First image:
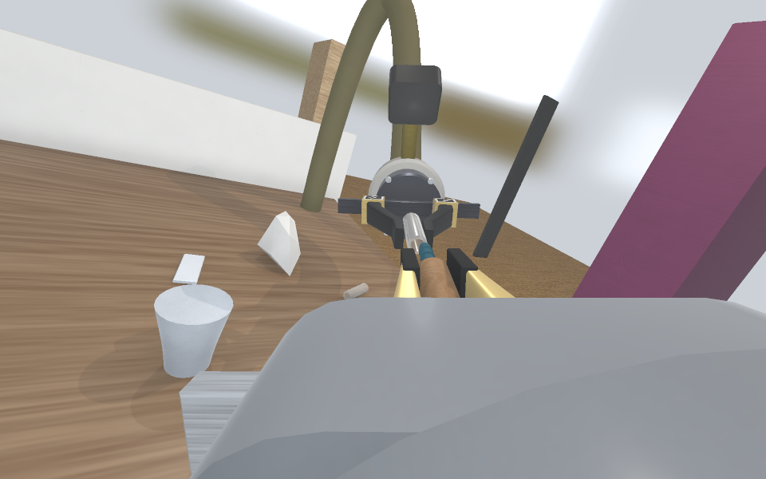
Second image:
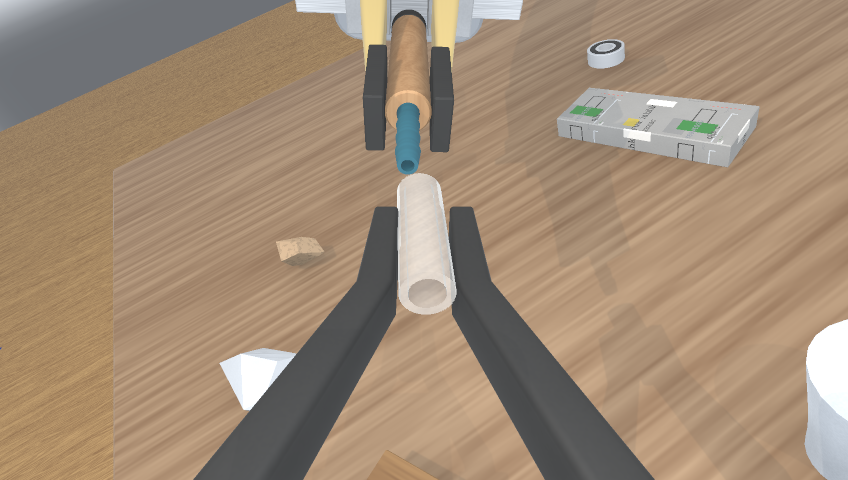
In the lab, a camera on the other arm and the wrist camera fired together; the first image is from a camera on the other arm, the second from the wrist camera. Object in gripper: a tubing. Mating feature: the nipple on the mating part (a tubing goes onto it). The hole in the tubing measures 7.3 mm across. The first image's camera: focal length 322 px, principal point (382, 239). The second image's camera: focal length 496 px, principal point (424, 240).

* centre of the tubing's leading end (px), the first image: (417, 245)
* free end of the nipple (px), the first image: (424, 247)
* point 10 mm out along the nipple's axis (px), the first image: (422, 240)
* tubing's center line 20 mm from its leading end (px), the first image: (413, 230)
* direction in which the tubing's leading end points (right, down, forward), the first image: [0.01, 0.41, -0.91]
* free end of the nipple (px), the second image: (407, 165)
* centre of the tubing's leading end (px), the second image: (418, 192)
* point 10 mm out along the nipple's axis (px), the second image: (407, 188)
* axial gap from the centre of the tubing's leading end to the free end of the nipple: 8.5 mm
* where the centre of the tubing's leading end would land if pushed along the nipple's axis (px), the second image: (418, 172)
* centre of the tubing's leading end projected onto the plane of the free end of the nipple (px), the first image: (418, 251)

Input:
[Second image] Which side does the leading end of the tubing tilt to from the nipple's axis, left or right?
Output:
left

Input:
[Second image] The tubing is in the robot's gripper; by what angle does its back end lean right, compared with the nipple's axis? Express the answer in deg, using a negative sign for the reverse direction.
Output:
2

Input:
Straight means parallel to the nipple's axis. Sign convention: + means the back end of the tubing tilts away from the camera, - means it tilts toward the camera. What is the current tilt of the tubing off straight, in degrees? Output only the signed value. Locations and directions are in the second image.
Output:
-4

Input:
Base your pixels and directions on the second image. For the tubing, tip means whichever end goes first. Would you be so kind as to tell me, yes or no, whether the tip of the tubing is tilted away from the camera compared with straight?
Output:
Yes

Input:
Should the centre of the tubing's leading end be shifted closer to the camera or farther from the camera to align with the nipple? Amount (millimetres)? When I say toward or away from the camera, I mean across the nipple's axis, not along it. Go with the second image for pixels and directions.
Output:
2.1 mm closer

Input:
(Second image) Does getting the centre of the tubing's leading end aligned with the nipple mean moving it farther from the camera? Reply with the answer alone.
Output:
no

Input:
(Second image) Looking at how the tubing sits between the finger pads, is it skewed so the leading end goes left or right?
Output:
left
